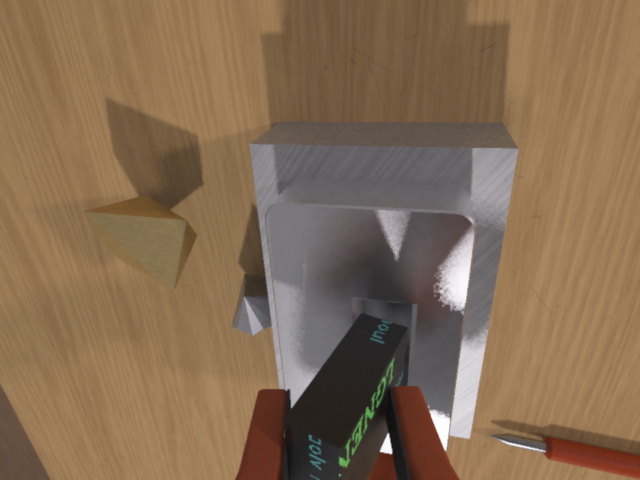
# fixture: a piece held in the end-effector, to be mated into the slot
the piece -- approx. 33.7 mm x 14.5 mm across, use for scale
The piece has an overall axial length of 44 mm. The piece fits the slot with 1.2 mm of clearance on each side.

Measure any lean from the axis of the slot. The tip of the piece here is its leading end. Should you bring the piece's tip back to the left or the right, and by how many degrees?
The left, 15°
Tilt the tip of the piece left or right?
Left
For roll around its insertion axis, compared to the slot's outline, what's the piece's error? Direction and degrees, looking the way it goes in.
Clockwise 2°
